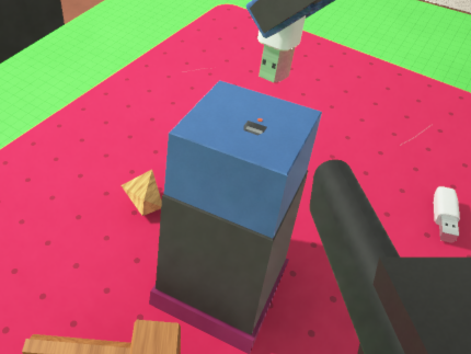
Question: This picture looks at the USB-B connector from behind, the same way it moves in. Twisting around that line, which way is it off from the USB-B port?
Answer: Clockwise.
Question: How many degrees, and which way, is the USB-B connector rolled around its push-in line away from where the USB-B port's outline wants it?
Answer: 13° clockwise.
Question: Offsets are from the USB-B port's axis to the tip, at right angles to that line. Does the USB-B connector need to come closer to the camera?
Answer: No.
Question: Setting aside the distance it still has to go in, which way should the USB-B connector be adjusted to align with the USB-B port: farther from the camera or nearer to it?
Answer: Farther
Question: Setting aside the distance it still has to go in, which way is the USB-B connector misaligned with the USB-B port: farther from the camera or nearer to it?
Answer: Nearer
